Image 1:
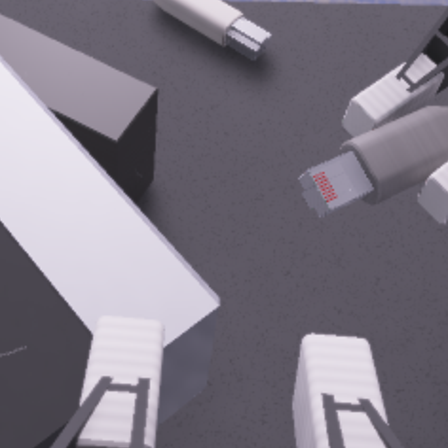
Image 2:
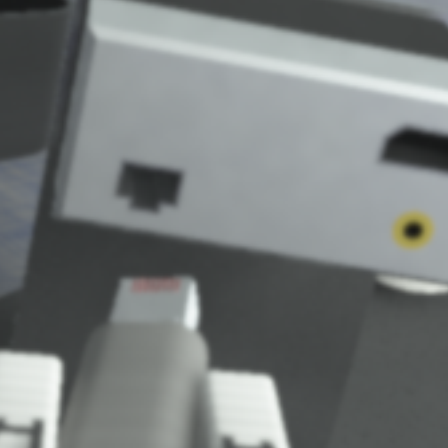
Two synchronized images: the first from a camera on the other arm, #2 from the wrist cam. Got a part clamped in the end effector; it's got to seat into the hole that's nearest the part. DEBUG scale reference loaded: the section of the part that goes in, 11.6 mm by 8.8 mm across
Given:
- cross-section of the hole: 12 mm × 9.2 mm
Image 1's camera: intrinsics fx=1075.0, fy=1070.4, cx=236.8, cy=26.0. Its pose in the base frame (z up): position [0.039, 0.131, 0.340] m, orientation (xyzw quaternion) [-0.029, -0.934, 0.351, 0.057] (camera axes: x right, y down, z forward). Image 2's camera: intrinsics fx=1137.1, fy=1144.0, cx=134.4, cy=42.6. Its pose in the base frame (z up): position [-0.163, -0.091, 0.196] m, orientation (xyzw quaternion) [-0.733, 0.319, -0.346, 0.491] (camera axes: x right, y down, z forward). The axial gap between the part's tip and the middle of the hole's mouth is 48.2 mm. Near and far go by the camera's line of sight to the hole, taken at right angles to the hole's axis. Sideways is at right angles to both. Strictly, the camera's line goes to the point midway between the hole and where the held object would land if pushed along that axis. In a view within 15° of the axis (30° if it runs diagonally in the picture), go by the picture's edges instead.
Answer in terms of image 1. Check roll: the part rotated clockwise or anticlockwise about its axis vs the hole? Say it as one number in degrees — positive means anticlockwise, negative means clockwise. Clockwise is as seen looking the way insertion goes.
18
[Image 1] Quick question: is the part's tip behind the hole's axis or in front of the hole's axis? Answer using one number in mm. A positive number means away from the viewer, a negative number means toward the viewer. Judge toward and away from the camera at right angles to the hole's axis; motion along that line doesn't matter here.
-2
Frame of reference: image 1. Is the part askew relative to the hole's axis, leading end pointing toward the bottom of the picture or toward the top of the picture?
Up
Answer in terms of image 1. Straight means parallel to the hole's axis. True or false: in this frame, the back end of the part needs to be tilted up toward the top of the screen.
True
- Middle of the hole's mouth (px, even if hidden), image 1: (166, 304)
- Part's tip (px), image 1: (313, 194)
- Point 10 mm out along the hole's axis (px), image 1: (198, 280)
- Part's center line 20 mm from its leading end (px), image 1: (372, 167)
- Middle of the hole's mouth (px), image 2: (149, 183)
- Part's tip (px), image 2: (160, 295)
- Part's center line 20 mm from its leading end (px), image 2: (142, 372)
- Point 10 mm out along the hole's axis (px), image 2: (151, 204)
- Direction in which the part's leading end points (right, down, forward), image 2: [0.15, -0.36, 0.92]
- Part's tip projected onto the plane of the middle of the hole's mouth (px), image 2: (150, 176)
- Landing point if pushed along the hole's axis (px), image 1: (166, 301)
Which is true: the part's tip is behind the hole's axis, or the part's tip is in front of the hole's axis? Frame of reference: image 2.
In front
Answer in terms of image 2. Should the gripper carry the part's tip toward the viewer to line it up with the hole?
No
